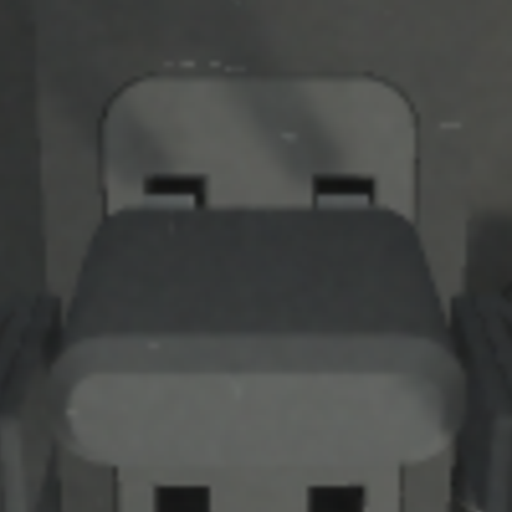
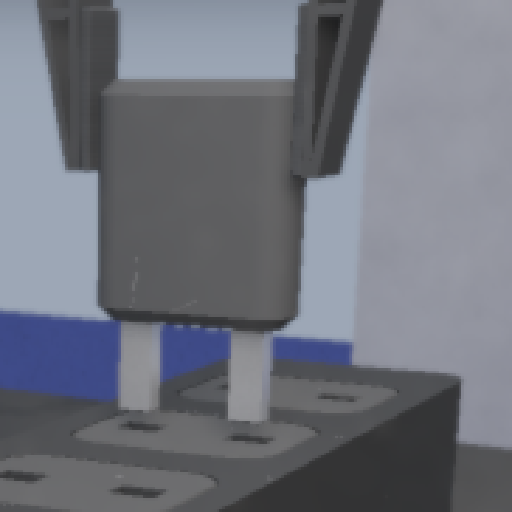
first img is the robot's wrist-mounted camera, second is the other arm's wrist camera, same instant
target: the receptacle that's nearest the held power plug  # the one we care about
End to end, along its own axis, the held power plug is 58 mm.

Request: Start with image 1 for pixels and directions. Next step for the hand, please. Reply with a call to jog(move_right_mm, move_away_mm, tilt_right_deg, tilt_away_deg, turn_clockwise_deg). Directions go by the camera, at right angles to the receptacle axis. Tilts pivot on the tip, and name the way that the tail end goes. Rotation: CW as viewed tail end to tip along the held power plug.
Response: jog(0.5, -0.3, 0, 0, 0)

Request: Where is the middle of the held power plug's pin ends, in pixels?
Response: [255, 206]

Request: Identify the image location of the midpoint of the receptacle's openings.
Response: [259, 197]

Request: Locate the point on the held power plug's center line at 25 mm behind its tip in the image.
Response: [255, 277]

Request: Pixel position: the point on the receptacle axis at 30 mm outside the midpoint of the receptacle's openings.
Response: [259, 282]

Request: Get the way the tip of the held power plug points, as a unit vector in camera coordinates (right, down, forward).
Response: [0.00, -0.35, 0.94]

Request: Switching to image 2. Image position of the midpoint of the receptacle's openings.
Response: [195, 432]

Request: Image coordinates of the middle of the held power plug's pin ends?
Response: [192, 416]

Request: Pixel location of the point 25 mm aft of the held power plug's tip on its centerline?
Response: [197, 277]

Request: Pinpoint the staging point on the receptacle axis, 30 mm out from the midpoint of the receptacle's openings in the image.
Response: [200, 266]

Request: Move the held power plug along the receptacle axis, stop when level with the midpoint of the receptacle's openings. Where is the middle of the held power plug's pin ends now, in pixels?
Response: [192, 432]

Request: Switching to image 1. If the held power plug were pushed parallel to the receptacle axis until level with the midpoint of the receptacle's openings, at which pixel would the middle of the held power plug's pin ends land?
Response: [255, 199]
